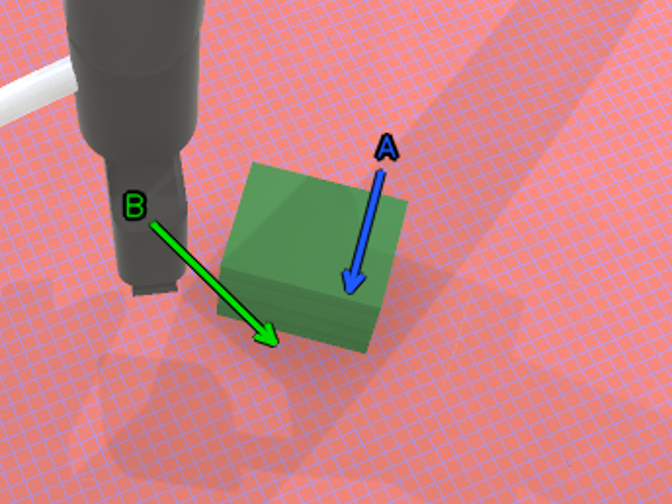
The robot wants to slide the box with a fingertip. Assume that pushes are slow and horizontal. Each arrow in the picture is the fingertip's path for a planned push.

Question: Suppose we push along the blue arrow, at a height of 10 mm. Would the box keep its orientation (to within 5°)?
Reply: No
